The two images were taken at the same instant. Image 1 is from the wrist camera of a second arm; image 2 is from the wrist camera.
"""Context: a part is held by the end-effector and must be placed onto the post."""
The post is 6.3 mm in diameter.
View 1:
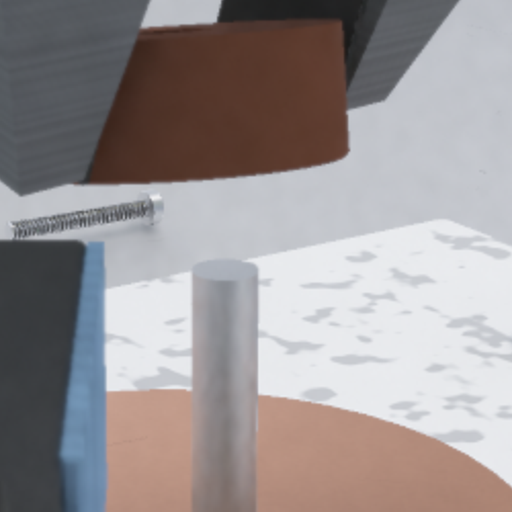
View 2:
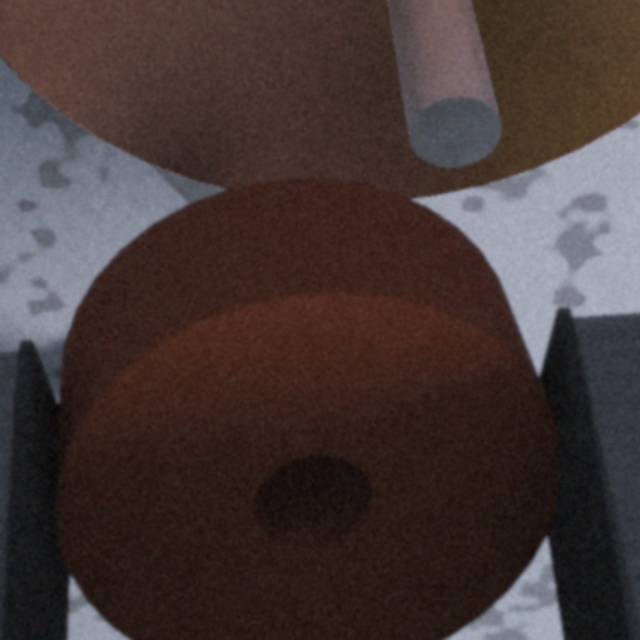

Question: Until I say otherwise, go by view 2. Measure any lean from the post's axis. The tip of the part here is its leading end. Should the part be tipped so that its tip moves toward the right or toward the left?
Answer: Its tip should move toward the right.
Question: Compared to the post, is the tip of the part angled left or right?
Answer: Left.
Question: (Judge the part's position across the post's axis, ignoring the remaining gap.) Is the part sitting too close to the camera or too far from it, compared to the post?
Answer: Too far
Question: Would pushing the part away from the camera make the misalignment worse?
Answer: Yes
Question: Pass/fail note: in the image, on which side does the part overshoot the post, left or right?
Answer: Left
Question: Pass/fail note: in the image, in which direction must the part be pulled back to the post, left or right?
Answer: Right
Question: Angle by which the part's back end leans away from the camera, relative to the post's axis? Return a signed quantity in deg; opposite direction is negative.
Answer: -10
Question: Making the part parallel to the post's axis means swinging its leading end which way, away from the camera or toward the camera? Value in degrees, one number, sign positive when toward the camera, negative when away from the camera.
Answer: 10
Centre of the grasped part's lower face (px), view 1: (182, 164)
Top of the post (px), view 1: (225, 269)
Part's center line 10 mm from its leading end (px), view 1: (175, 47)
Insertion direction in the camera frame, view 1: [0.00, 0.98, 0.22]
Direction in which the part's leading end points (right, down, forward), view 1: [0.06, 1.00, 0.04]
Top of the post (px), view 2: (455, 132)
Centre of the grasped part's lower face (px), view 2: (290, 369)
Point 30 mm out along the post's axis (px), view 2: (532, 513)
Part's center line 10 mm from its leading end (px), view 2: (310, 483)
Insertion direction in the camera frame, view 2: [-0.04, -0.59, 0.81]
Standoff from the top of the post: 14 mm
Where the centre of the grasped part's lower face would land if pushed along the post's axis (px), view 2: (282, 214)
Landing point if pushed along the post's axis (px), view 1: (182, 318)
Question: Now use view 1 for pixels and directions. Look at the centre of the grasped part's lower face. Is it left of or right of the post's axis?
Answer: Left
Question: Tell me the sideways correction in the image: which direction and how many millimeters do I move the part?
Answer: Right, 4 mm
